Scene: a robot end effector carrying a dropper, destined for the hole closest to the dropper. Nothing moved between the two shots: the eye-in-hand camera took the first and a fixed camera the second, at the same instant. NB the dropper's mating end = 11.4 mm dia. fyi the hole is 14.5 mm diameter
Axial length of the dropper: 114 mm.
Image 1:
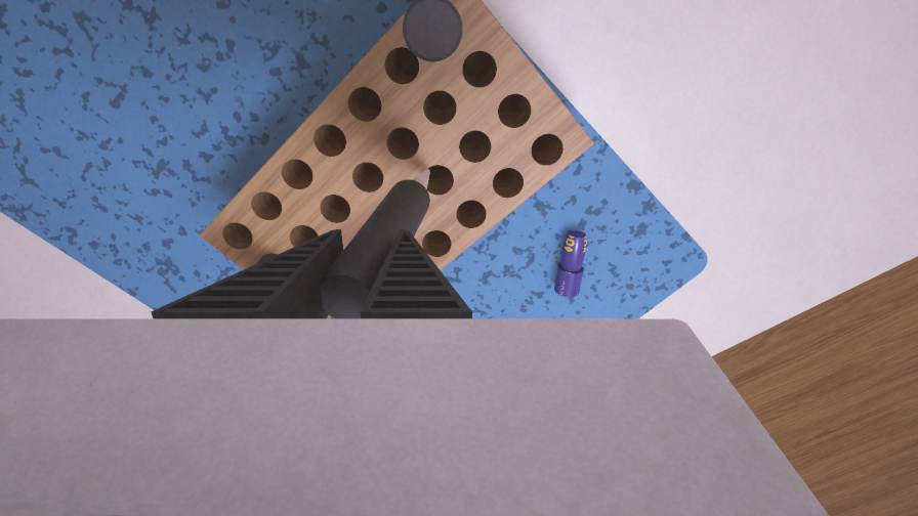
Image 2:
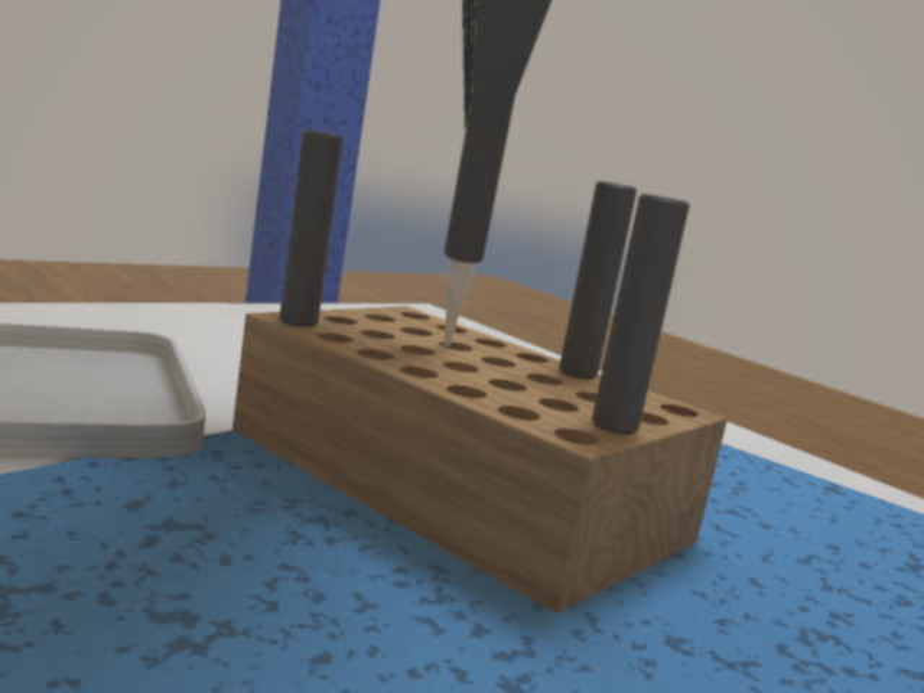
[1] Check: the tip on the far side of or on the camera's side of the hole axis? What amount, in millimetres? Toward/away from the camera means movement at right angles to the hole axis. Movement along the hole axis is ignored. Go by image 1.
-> camera's side, 4 mm
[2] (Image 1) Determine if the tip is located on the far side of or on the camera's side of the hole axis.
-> camera's side
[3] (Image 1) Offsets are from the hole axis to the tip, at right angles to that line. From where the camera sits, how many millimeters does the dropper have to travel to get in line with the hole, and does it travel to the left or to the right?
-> 6 mm, to the right
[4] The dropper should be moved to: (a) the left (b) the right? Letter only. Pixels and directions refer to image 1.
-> b
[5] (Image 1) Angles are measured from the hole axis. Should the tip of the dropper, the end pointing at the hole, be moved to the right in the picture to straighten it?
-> No
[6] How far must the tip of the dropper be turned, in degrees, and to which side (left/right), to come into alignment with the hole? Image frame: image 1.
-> 7 degrees, left
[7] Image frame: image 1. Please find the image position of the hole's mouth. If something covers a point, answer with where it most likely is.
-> (438, 180)
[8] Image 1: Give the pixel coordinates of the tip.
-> (427, 171)
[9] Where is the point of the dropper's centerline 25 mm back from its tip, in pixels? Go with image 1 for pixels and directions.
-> (416, 188)
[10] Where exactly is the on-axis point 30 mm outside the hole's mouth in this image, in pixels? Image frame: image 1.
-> (435, 202)
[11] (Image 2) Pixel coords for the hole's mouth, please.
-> (455, 346)
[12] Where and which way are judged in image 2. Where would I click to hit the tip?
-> (446, 345)
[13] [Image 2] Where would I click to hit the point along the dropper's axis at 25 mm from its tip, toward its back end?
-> (457, 287)
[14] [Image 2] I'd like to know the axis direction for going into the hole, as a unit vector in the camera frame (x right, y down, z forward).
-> [-0.17, 0.96, 0.23]
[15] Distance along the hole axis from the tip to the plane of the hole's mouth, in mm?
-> 1 mm
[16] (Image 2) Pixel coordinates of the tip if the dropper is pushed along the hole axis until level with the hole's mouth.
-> (446, 347)
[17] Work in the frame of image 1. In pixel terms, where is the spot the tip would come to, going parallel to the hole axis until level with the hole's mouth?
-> (427, 170)
